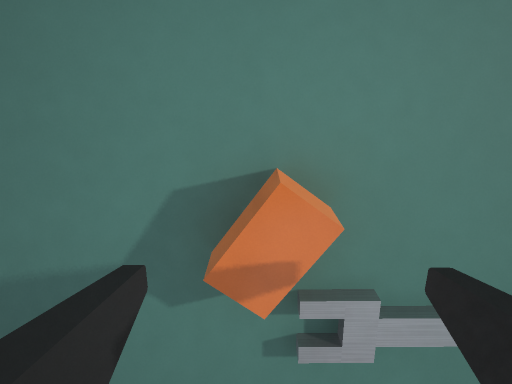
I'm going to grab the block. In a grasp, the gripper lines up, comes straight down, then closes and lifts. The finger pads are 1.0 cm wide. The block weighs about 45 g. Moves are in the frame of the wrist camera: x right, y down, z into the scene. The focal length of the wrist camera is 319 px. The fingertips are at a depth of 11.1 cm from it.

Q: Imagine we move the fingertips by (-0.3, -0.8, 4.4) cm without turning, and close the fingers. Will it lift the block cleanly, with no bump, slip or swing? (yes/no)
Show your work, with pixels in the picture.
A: Open fingertips: (172, 235) and (372, 237)
Their height above the table: 0.7 cm
Way in: clear.
The fingers overlap it by 2.0 cm from their tips.
Width at the pads: 5.2 cm
Once gripped, the pads press on it about 5° from head-on.
Weight: about 45 g
Center of mass: (270, 241), 0.0 cm horizontally from the middle of where it's gripped
The pads can hold that.
Answer: yes
